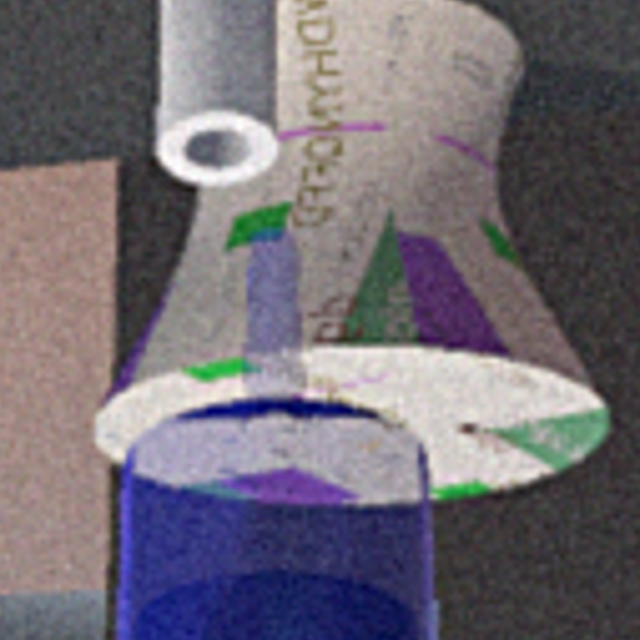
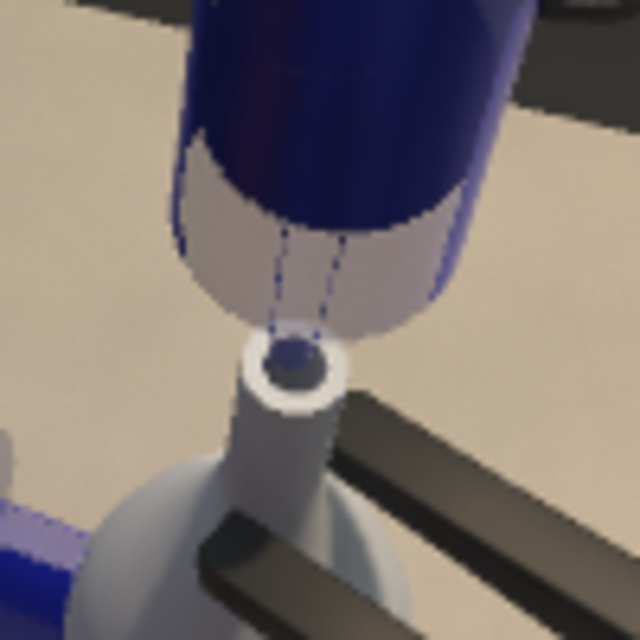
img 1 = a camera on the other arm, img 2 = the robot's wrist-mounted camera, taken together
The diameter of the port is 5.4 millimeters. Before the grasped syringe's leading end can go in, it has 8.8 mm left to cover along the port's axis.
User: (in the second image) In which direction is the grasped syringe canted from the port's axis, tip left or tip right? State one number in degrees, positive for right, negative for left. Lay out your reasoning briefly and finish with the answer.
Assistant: Tip at (290, 350)
30 mm back along its center line: (338, 117)
If it were straight, that would be at (338, 117)
The difference has a component of 0.0 px left
At about 14.9 px/mm, that's 0.0 / 14.9 = 0.0 mm
Its back end leans asin(0.0 / 30) = 0° that way
Answer: 0
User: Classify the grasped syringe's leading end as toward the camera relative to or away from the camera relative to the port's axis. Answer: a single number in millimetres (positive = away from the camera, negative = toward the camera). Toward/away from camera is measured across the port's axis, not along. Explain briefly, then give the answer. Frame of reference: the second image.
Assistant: The second image: tip at (290, 350), port at (295, 365)
The first image: tip at (273, 242), port at (217, 149)
Let g be the gap along the axis, d the offset away from the second image's camera, and s the offset to the right in the second image
s ≈ -0.7 mm
In the second image it looks 1.0 mm out along the axis: 0.52 g + 0.85 d = 1.0
In the first image it looks 6.7 mm out along the axis: 0.81 g + 0.2 d - 0.55 s = 6.7
Solving: g = 8.8 mm, d = -4.2 mm
Answer: -4.2
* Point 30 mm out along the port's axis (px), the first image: (215, 507)
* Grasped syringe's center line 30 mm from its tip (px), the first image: (275, 620)
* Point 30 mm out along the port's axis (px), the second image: (342, 146)
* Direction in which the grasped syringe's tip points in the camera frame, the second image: [-0.05, 0.35, 0.93]
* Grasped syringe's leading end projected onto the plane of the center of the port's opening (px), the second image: (278, 407)
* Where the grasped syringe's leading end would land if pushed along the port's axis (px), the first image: (272, 142)
